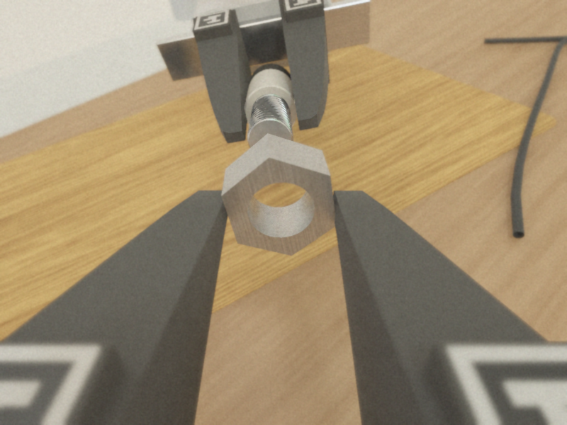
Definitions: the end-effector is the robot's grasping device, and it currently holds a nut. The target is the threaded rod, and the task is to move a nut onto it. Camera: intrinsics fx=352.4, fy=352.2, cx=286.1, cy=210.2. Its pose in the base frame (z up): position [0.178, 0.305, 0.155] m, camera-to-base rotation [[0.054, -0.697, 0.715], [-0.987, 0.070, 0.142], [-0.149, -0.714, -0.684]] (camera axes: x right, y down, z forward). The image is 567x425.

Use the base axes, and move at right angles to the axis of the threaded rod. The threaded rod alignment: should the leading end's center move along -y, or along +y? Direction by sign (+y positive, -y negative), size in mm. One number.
2.6
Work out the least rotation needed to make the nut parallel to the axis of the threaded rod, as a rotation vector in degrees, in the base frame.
[0, 1, -2]
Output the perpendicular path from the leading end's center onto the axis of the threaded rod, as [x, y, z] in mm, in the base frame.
[-0.2, 2.6, 0.6]
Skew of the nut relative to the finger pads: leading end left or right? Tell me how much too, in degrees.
Left, 3 degrees
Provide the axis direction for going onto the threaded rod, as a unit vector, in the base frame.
[0.98, 0.10, -0.16]
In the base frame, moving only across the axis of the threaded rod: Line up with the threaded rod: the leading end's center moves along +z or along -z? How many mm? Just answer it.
+z, 0.6 mm
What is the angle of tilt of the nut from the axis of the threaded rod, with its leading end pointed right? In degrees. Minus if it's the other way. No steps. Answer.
-2
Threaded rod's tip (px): (270, 140)
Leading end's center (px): (278, 182)
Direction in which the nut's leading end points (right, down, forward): [-0.06, -0.57, 0.82]
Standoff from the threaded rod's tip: 28.4 mm
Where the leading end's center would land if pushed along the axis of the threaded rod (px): (278, 141)
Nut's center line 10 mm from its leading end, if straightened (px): (279, 202)
